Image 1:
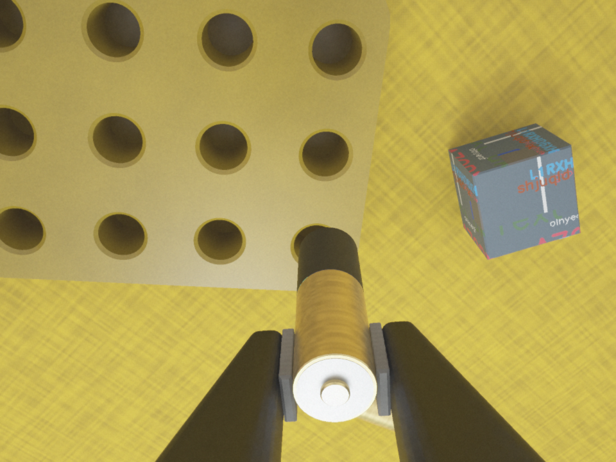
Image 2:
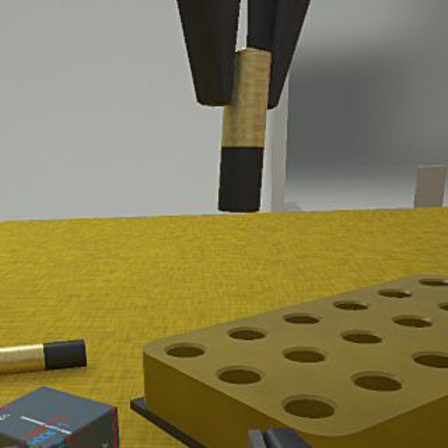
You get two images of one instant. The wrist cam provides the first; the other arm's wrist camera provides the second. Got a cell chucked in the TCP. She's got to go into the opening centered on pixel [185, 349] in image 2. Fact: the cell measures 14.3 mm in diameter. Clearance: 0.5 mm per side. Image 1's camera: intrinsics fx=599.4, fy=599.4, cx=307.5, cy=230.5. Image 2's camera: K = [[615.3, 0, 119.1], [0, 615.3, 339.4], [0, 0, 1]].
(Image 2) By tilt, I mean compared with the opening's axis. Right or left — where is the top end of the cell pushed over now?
It is pushed over to the right.
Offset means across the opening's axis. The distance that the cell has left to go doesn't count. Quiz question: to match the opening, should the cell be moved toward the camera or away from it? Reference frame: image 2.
Away from it
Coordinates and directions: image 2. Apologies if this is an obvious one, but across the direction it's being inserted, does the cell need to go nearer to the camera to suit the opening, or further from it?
further
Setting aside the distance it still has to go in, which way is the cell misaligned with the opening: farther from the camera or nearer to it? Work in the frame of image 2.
Nearer
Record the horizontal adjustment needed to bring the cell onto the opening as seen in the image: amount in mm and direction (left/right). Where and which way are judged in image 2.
19.8 mm left
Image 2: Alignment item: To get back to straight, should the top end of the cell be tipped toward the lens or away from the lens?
The top end should be tipped 3° toward the lens.
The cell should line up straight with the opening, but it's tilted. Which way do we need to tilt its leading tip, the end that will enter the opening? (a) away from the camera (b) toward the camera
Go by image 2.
a
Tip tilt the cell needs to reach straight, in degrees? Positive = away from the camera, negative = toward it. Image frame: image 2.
+3°
